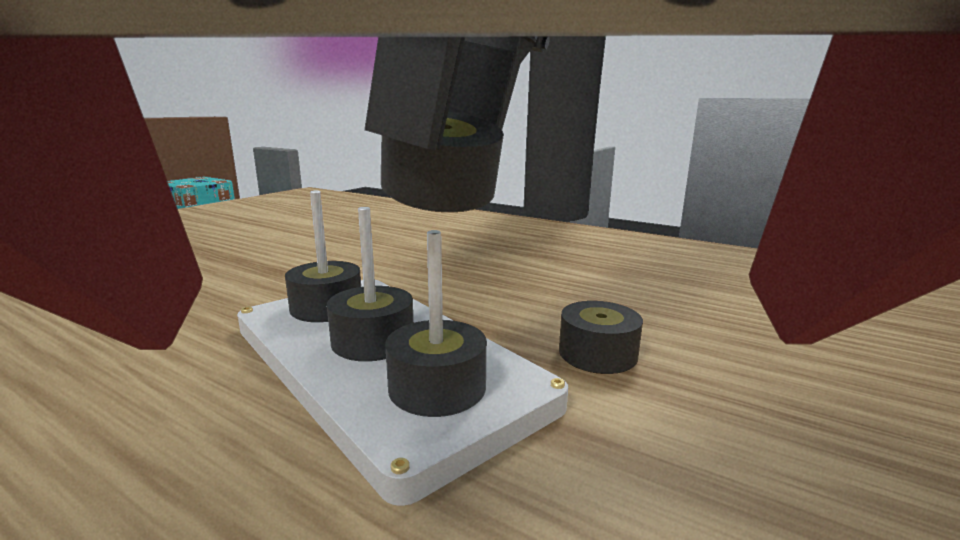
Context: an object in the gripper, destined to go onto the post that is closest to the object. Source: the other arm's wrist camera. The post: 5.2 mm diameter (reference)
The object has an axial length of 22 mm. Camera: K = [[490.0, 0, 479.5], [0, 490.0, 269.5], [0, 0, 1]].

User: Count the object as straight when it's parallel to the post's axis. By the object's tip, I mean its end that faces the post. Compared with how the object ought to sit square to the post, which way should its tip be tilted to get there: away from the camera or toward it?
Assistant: Toward it
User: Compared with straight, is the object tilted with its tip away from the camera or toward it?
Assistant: It's tilted with its tip away from the camera.
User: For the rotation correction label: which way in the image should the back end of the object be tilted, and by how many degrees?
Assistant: Left, 5.6°
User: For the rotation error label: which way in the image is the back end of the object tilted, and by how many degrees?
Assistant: Right, 5.6°
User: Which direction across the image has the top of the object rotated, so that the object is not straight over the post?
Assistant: Right
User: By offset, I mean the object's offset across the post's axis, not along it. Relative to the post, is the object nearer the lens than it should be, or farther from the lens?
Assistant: Nearer
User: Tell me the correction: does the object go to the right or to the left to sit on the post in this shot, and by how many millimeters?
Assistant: To the left, 1.8 millimeters
